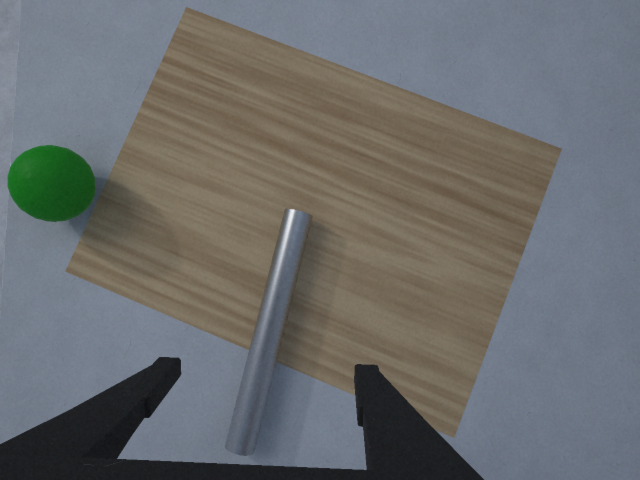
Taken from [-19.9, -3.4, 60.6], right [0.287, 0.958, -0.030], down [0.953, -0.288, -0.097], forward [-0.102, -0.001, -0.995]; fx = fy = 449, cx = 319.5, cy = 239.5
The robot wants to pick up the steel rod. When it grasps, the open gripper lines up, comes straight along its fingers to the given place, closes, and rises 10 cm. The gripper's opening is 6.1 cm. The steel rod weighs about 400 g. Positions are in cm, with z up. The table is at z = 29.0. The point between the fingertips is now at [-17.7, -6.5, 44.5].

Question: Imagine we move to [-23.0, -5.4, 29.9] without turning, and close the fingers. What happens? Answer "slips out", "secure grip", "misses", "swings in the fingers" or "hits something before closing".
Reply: swings in the fingers
